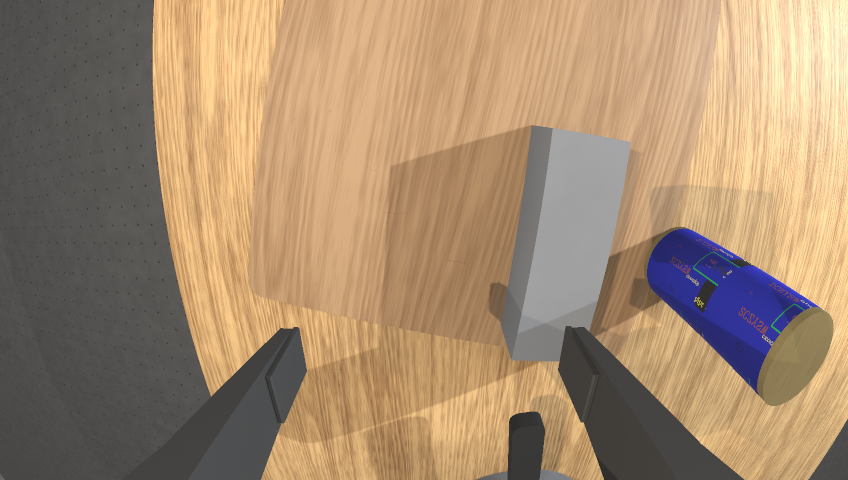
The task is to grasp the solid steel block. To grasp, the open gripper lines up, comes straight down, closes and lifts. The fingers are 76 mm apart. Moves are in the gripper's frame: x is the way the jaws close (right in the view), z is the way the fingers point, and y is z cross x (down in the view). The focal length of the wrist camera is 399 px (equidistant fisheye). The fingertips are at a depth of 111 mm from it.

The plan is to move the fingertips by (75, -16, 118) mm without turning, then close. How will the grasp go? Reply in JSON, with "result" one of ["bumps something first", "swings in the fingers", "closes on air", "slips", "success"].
{"result": "swings in the fingers"}

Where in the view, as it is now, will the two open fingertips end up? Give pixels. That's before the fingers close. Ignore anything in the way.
(499, 202) and (622, 204)

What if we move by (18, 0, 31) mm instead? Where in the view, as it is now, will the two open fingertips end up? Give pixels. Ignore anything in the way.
(375, 302) and (581, 299)

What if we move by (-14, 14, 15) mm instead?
(284, 355) and (504, 358)
